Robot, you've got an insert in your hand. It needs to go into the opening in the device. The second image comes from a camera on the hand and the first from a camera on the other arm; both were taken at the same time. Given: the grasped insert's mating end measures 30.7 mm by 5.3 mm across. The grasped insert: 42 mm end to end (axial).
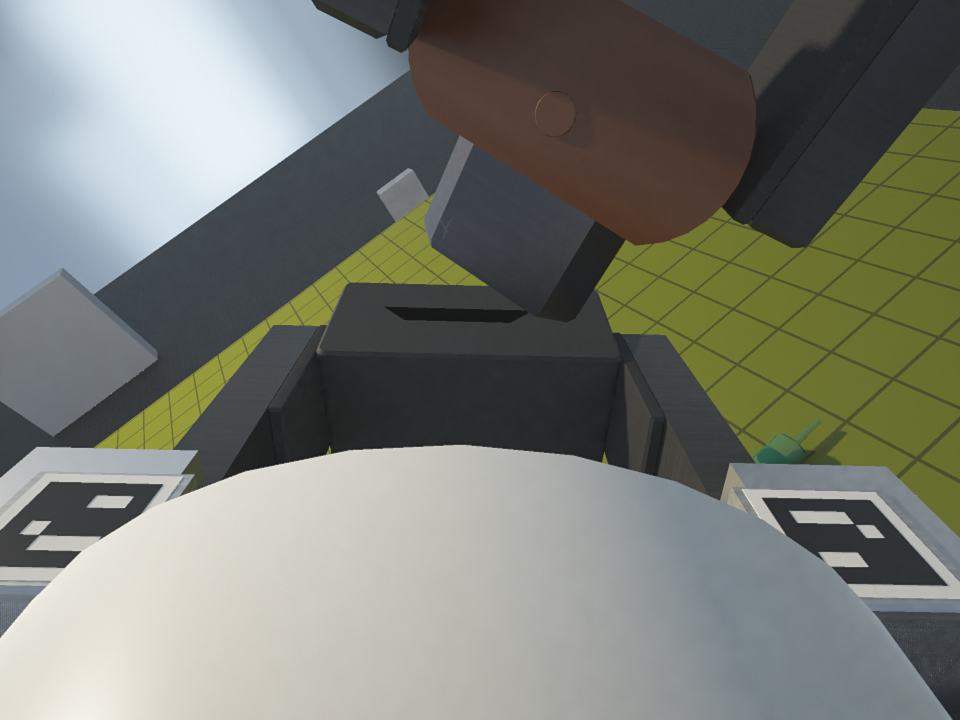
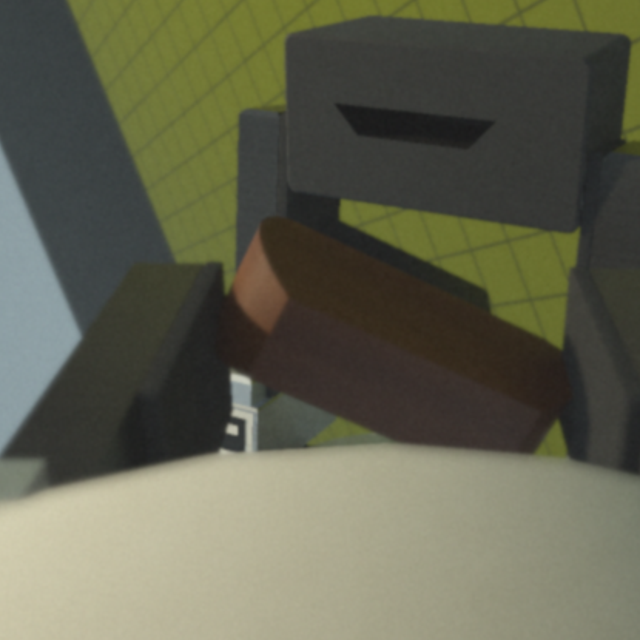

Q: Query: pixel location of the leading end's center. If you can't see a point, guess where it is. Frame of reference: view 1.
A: [488, 277]

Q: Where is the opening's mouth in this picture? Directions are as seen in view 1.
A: [457, 314]

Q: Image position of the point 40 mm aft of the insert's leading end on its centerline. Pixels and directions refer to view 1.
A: [621, 22]

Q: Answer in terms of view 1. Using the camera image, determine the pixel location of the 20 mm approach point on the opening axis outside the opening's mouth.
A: [458, 220]

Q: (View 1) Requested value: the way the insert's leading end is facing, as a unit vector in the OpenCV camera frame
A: [-0.42, 0.75, 0.52]

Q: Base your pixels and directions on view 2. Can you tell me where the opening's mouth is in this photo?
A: [411, 127]

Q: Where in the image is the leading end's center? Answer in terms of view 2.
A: [398, 263]

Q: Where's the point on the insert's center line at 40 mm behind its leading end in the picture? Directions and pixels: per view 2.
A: [396, 387]

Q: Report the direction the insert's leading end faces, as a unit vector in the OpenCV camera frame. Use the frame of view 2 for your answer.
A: [-0.01, -0.39, 0.92]

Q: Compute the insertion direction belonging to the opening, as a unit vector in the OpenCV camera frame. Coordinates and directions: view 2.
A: [0.38, -0.33, 0.87]

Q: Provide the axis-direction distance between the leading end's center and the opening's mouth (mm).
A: 17 mm

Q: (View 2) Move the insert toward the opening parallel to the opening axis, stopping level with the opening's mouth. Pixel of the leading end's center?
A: [436, 232]

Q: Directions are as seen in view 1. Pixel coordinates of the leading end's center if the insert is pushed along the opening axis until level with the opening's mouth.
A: [484, 366]

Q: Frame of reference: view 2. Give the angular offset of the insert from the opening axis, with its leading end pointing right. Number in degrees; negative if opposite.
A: -23

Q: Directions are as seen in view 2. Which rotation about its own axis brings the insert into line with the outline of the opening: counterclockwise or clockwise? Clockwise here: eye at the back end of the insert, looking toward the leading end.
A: counterclockwise

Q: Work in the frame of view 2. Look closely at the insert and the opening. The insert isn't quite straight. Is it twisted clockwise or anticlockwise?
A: clockwise

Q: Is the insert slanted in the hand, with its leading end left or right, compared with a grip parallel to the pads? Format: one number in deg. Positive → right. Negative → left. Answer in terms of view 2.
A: 0

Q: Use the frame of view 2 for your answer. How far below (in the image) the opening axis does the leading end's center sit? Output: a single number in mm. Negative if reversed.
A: 19

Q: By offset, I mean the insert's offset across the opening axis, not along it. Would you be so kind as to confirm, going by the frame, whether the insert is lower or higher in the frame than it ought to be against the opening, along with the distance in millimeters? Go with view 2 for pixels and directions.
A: Lower, 19 mm

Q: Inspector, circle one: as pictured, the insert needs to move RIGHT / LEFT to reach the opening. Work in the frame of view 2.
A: Left

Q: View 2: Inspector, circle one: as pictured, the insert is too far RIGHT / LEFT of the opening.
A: Right

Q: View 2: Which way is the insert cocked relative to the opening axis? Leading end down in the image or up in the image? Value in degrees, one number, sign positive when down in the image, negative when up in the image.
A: -2

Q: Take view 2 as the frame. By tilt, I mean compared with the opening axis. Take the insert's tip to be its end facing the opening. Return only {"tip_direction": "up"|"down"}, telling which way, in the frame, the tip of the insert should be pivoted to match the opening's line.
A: {"tip_direction": "down"}

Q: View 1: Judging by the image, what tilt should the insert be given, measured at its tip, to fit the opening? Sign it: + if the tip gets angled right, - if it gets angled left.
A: 23°

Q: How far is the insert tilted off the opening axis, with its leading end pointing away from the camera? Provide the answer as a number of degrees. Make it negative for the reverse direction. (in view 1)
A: 2

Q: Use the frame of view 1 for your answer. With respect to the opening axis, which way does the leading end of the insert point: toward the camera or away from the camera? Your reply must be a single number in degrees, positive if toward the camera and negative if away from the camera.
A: -2
